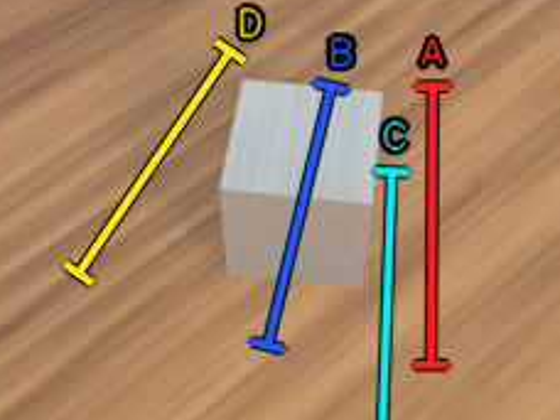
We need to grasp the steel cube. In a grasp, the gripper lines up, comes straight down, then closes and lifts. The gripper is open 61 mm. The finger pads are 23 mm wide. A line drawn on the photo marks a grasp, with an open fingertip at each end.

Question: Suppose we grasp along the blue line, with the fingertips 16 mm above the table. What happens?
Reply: It's held firmly, and lifts cleanly.
